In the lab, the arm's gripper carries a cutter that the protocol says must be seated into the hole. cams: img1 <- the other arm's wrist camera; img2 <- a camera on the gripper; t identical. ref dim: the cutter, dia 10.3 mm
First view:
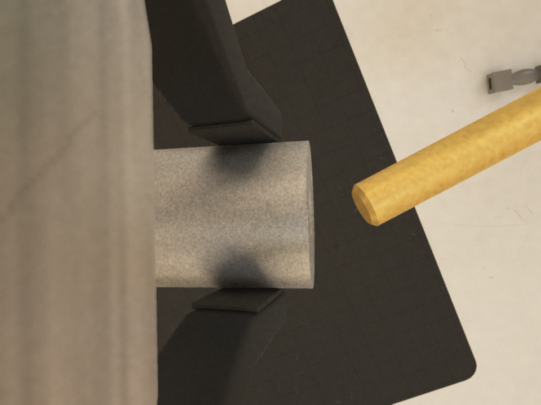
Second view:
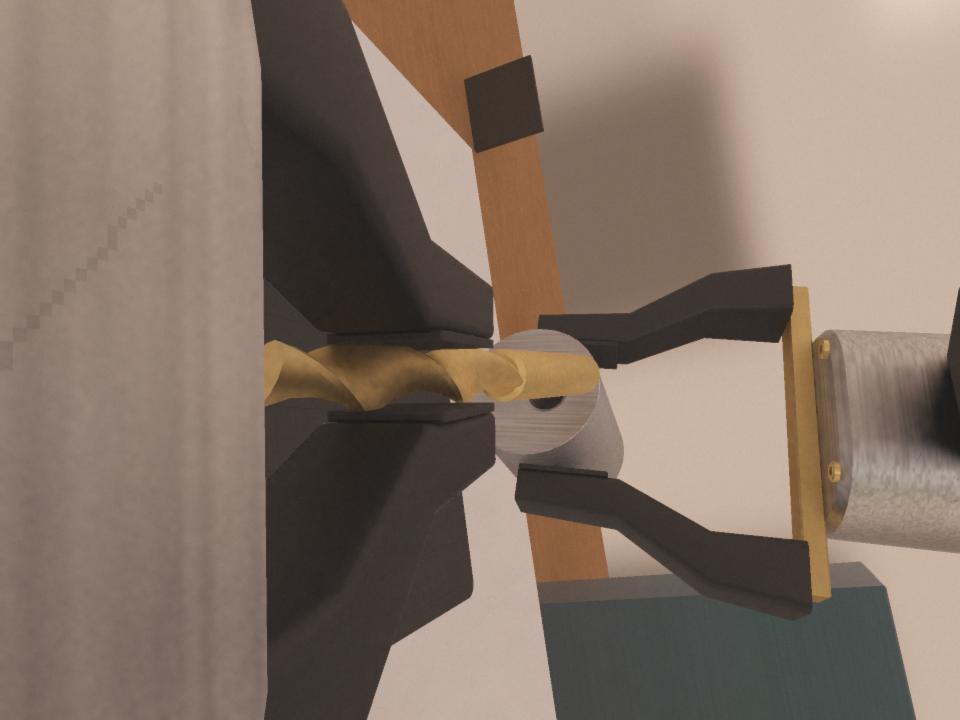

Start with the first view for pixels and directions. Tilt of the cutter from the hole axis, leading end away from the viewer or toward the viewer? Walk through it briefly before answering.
If it were straight, the cutter would be seen about 95° from end-on
It's seen about 102° from end-on
Its back end leans 102 - 95 = 7° away from the viewer, so its leading end points toward the viewer
So: Toward
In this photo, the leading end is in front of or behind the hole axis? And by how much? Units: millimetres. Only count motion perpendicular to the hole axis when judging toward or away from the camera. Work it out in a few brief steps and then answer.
The first view: leading end at (361, 207), hole at (310, 212)
The second view: leading end at (581, 374), hole at (545, 390)
Let g be the gap along the axis, d the offset away from the first view's camera, and s the offset downward in the first view
s ≈ -0.7 mm
In the first view it looks 11.1 mm out along the axis: 1.0 g + 0.04 d = 11.1
In the second view it looks 10.4 mm across the axis (right is positive): -0.85 d + 0.52 s = 10.4
Solving: g = 11.6 mm, d = -12.7 mm
So: In front, 12.7 mm
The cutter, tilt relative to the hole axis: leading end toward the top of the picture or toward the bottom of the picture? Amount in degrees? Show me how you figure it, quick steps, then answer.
Leading end at (361, 207)
30 mm back along its center line: (483, 143)
If it were straight, that would be at (511, 203)
The difference has a component of 62.5 px toward the top of the picture
At about 4.7 px/mm, that's 62.5 / 4.7 = 13.3 mm
Its back end leans asin(13.3 / 30) = 26° that way, so its leading end points toward the bottom of the picture
So: Down, 26 deg
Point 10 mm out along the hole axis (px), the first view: (350, 211)
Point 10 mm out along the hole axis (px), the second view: (536, 374)
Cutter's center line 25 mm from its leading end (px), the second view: (546, 374)
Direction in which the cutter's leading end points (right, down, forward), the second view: [0.47, 0.01, 0.88]
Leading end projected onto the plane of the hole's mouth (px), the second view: (589, 392)
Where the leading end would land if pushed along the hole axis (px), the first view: (308, 209)
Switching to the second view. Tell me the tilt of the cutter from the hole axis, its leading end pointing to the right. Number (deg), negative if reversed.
+19
